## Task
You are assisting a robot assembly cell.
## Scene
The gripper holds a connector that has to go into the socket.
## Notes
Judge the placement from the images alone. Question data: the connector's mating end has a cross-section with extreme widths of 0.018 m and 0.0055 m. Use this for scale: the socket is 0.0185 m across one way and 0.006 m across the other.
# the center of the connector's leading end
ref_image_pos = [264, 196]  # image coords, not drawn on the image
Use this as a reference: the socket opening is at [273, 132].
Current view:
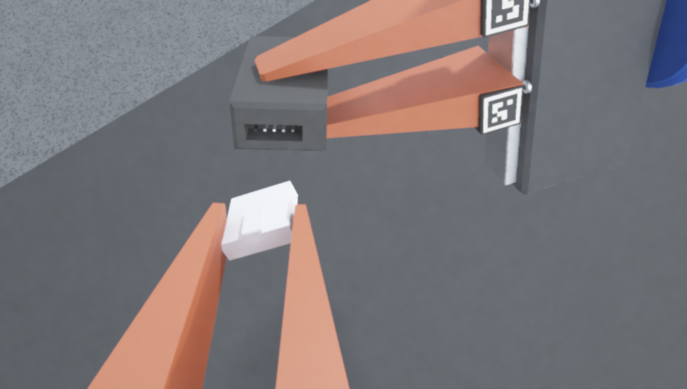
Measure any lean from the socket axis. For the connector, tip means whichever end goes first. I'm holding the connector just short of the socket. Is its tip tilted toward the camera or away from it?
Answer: Toward the camera.
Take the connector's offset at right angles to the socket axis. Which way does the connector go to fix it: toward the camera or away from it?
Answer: Toward the camera, 4 mm.
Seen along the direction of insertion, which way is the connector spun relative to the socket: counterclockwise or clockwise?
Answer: It's spun counterclockwise.
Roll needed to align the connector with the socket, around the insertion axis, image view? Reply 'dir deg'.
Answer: cw 22
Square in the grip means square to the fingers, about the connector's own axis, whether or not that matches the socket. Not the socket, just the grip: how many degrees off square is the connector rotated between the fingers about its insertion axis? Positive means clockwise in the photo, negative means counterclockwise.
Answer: -22°
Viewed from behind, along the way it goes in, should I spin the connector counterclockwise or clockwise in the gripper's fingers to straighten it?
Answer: clockwise
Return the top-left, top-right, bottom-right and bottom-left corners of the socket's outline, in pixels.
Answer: [244, 124], [302, 125], [302, 141], [245, 140]
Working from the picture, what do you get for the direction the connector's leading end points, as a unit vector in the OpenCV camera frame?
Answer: [-0.04, -0.63, 0.78]
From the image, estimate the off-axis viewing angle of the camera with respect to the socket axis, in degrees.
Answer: 32°
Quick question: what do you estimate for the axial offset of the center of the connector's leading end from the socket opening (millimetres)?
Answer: 28 mm
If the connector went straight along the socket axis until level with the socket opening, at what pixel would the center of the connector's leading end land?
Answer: [273, 144]
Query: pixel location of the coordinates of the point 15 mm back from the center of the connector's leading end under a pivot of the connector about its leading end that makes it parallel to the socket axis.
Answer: [259, 231]
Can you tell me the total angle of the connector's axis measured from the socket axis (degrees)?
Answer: 2°
